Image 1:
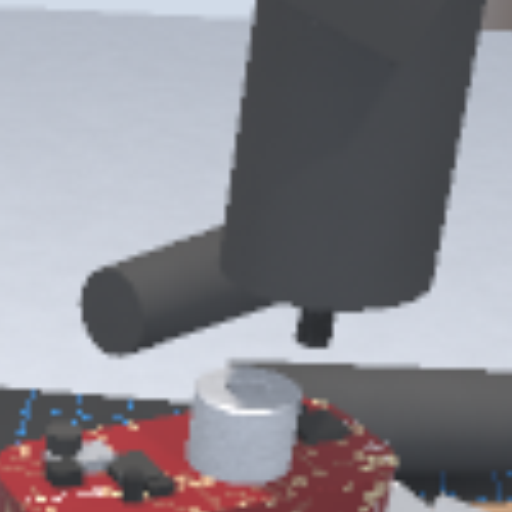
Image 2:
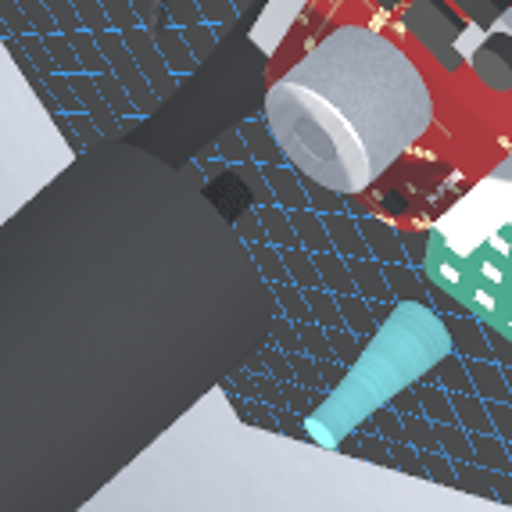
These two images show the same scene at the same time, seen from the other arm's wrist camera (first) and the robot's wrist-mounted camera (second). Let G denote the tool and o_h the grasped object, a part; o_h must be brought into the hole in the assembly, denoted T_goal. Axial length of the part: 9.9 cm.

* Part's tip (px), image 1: (312, 341)
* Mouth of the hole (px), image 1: (248, 388)
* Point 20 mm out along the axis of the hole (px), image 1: (264, 272)
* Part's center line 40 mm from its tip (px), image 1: (354, 88)
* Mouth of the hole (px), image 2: (315, 140)
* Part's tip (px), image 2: (238, 187)
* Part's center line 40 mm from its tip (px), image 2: (21, 384)
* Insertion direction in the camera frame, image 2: [0.73, -0.65, 0.22]
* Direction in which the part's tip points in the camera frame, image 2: [0.73, -0.65, 0.22]
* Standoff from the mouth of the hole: 8.1 mm
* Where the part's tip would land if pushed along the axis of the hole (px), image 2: (278, 150)
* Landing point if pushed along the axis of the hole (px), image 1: (305, 387)
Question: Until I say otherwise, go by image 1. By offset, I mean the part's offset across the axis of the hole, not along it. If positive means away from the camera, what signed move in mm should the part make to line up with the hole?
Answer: -2.8 mm
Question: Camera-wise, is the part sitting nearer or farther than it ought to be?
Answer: farther
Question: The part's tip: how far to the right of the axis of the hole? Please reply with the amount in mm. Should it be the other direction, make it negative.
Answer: +9.2
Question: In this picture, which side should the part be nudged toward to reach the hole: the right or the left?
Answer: It should be nudged toward the left.
